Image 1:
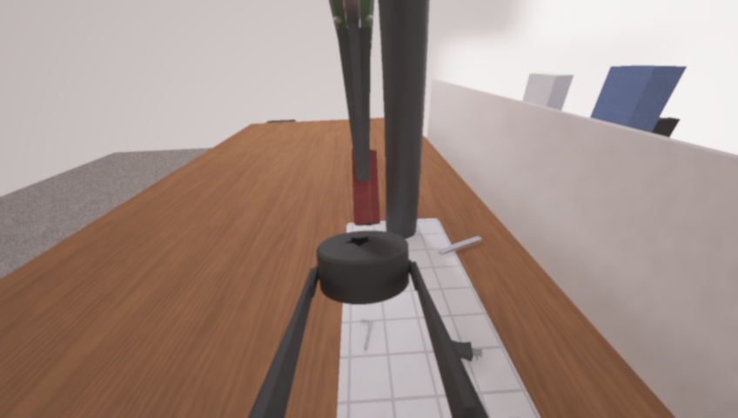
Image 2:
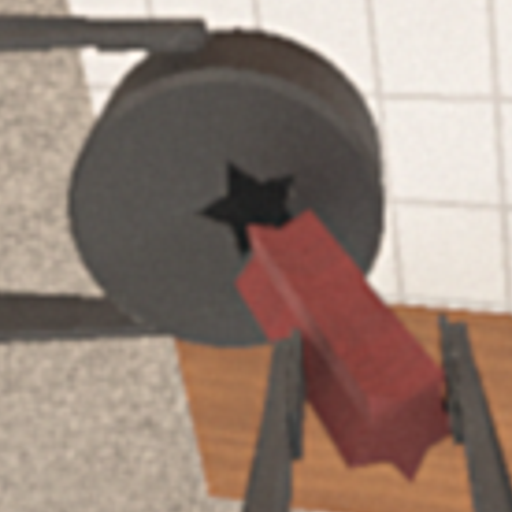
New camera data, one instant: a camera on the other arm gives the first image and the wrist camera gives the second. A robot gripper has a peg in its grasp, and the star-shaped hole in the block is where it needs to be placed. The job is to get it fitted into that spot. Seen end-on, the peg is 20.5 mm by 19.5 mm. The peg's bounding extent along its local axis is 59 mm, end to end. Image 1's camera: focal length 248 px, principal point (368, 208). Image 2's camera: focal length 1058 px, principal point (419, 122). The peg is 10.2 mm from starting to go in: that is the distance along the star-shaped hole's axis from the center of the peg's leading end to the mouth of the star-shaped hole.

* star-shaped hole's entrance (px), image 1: (359, 240)
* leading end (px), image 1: (366, 224)
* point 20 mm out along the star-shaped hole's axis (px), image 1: (357, 214)
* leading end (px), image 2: (283, 255)
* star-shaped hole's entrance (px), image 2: (253, 210)
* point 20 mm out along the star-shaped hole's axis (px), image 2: (245, 259)
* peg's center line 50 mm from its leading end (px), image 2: (384, 396)
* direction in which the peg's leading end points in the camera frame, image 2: [-0.43, -0.35, 0.83]
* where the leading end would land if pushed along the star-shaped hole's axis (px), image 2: (285, 230)
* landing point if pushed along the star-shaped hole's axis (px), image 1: (366, 237)
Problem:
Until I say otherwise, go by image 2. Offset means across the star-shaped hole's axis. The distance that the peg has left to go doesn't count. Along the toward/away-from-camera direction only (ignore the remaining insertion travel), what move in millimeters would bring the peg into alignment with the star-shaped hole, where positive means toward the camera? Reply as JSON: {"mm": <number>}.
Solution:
{"mm": 4}
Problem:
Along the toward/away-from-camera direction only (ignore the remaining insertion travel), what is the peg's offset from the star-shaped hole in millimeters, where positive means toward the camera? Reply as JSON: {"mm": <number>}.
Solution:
{"mm": -4}
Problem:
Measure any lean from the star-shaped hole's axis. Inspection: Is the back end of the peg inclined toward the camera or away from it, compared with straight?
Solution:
The back end is inclined 5° toward the camera.
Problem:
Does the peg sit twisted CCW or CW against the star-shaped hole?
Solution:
It sits twisted 16° CCW.
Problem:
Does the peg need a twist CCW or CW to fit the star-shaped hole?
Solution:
It needs a 16° twist CW.
